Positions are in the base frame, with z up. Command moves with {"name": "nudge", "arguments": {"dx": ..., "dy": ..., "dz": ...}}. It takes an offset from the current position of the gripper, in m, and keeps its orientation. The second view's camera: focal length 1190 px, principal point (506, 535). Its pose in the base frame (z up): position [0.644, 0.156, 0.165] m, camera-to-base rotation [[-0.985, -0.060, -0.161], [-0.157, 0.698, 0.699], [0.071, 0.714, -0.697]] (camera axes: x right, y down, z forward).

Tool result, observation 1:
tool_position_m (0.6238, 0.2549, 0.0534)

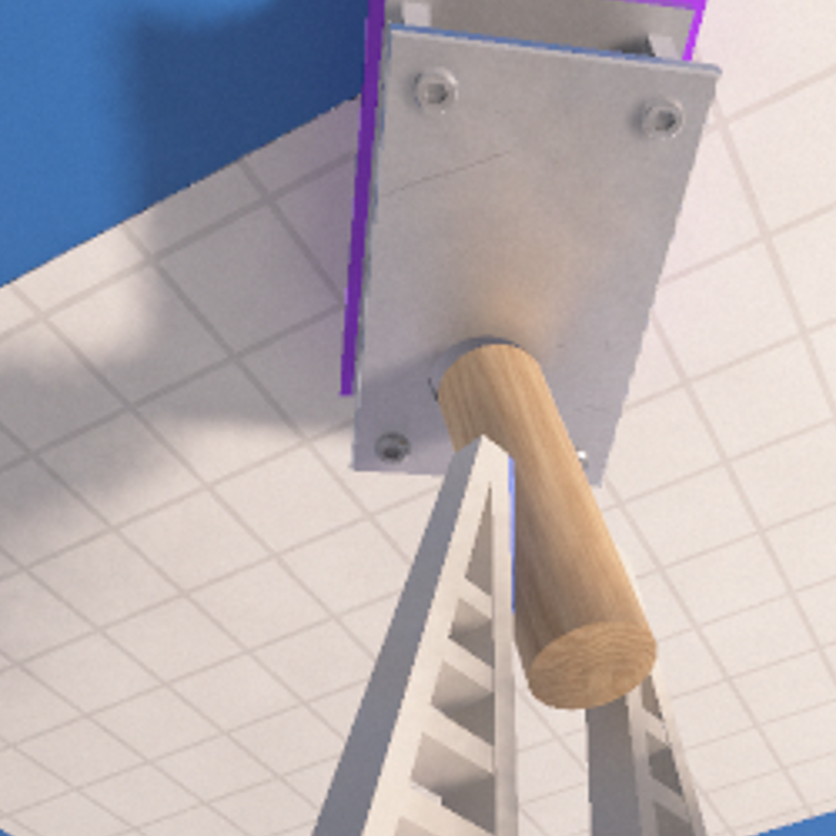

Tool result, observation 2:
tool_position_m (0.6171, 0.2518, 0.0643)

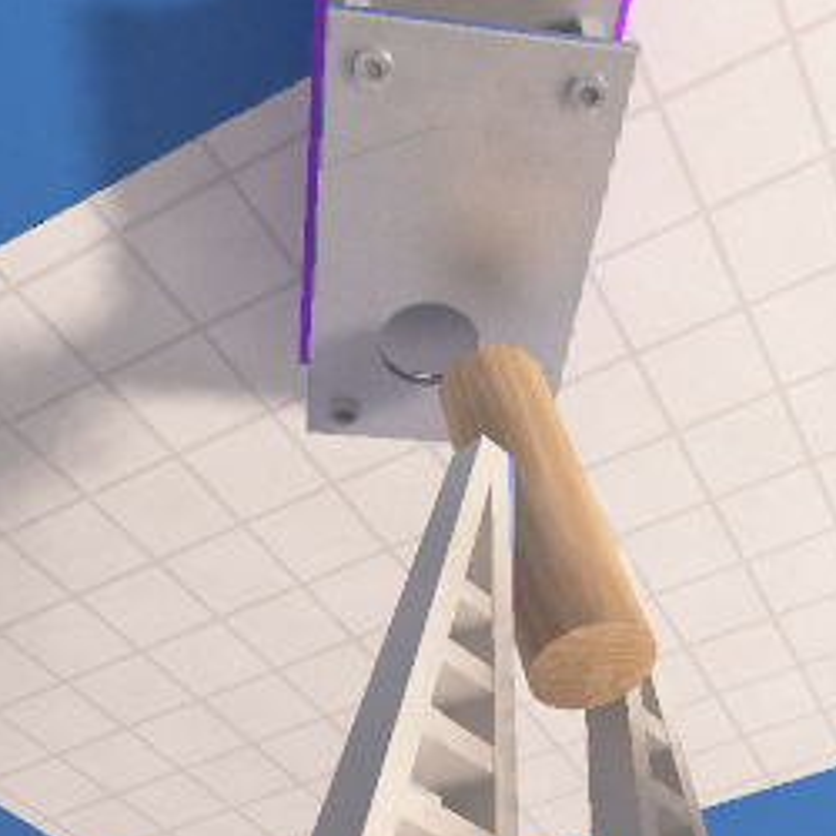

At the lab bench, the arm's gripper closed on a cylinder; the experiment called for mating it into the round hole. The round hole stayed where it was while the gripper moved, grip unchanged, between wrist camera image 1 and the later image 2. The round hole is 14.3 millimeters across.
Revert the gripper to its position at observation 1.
{"name": "nudge", "arguments": {"dx": 0.0067, "dy": 0.0031, "dz": -0.0109}}
